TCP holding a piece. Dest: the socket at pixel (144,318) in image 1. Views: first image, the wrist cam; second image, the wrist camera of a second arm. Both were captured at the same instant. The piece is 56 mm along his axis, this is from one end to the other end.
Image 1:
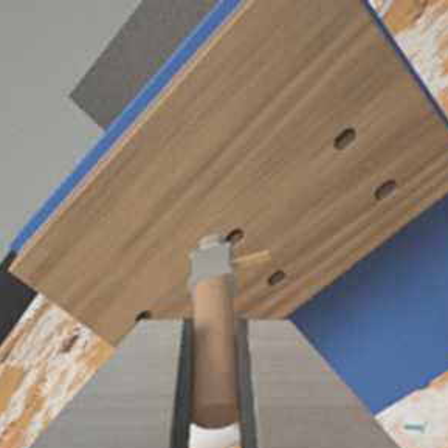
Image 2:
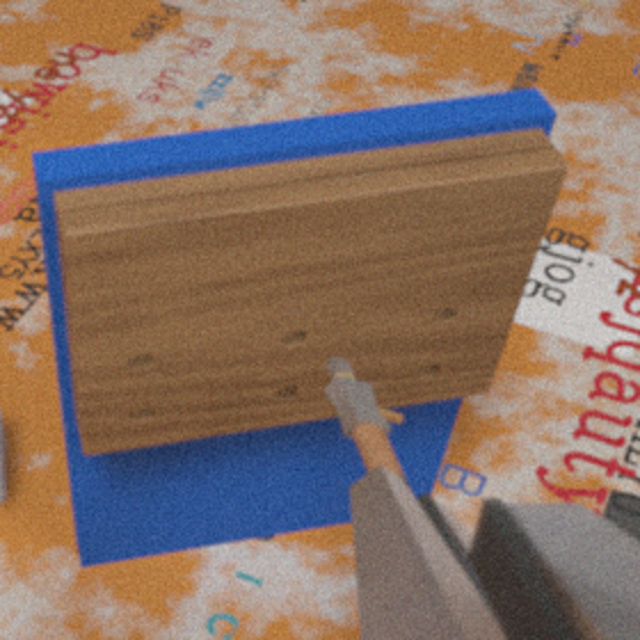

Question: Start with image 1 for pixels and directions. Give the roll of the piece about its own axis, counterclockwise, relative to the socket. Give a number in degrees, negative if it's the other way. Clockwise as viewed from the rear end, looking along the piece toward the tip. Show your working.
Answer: Across its tip, its midline runs from [202, 242] to [221, 237]
Matched to the socket, that would run from [205, 246] to [219, 233]
So it's rolled about 29° clockwise
Answer: -29
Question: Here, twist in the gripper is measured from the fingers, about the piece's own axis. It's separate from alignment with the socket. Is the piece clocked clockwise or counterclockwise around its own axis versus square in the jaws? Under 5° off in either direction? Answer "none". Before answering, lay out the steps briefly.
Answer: Across its tip, its midline runs from [202, 242] to [221, 237]
Square in the fingers, that would run from [202, 240] to [221, 240]
So it's rolled about 16° counterclockwise
Answer: Counterclockwise
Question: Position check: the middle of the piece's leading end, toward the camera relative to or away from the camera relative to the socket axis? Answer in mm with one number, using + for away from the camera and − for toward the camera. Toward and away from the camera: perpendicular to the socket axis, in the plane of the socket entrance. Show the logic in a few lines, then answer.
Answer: Image 1: tip at [212, 240], socket at [144, 318]
Image 2: tip at [336, 362], socket at [140, 361]
Let g be the gap along the axis, d the offset away from image 1's camera, and s the offset to the right in image 1
s ≈ 14.6 mm
In image 1 it looks -19.9 mm out along the axis: 0.56 g + 0.83 d - 0.07 s = -19.9
In image 2 it looks 39.1 mm across the axis (right is positive): -0.9 d + 0.44 s = 39.1
Solving: g = 20.1 mm, d = -36.3 mm
Answer: -36.3
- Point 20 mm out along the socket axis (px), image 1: [136, 361]
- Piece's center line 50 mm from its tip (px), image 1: [215, 389]
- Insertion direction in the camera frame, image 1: [-0.02, -0.61, 0.79]
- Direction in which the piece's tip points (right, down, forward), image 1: [-0.03, -0.62, 0.78]
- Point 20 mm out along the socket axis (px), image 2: [159, 425]
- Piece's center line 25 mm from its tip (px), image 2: [375, 450]
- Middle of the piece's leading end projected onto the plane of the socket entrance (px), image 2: [309, 301]
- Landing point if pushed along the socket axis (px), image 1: [212, 205]
